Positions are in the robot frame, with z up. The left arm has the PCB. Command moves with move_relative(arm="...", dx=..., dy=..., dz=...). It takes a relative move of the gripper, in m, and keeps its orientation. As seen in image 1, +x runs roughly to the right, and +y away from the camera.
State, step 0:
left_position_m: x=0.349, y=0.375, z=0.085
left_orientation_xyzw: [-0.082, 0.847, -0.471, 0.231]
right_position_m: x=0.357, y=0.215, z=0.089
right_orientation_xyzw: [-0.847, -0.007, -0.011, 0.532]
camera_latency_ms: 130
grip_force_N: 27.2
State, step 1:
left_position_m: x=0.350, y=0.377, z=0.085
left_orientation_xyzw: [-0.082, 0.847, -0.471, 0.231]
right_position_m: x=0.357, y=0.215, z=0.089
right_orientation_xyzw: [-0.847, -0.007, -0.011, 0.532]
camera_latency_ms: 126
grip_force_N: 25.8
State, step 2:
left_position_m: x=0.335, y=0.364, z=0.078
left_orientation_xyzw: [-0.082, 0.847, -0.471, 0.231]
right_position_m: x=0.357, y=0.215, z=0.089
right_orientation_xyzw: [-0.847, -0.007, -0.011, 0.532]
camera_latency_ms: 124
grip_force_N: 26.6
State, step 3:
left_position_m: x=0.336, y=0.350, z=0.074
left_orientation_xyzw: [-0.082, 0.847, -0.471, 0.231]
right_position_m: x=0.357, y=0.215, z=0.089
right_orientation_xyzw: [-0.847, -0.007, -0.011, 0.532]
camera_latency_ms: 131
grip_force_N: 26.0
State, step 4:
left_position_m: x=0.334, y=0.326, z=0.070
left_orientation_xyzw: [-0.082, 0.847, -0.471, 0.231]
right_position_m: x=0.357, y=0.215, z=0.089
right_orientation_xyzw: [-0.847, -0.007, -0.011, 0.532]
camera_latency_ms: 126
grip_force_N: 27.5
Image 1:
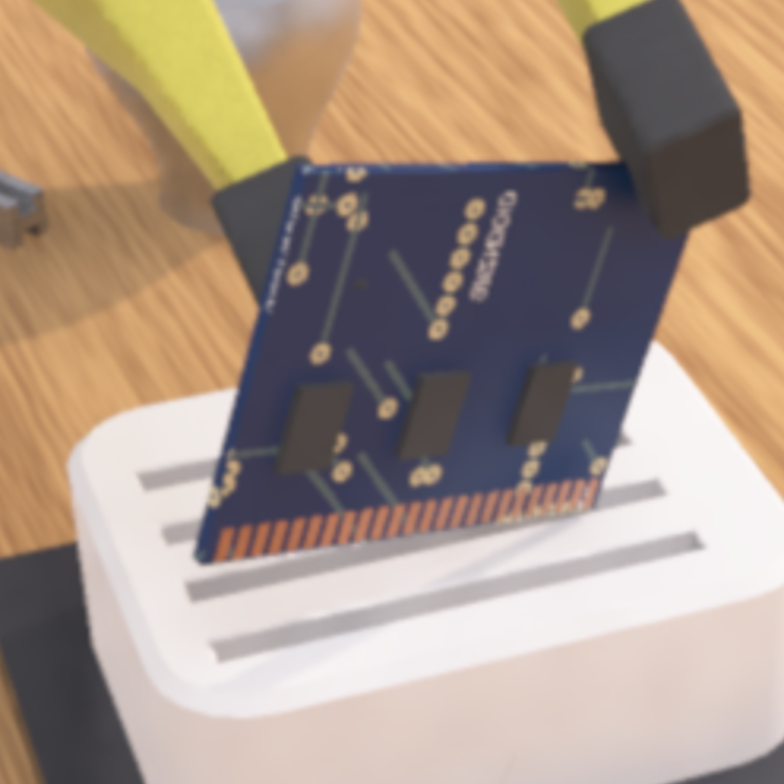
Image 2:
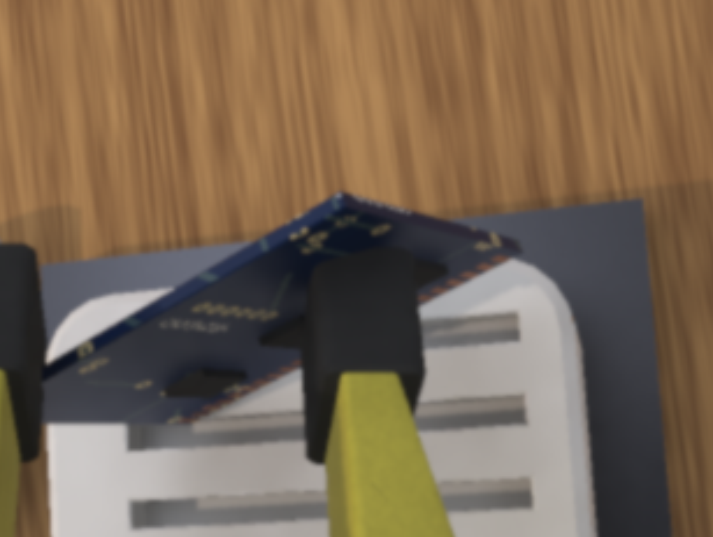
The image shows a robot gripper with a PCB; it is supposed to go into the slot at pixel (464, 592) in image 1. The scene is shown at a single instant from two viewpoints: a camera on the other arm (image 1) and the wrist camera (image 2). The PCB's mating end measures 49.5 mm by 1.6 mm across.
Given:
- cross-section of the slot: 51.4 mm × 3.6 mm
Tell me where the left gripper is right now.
x=0.334, y=0.326, z=0.070

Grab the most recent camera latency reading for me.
126 ms

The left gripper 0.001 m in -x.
move_relative(arm="left", dx=-0.001, dy=0.000, dz=0.000)

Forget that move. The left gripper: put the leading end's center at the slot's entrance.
move_relative(arm="left", dx=0.005, dy=0.002, dz=-0.008)
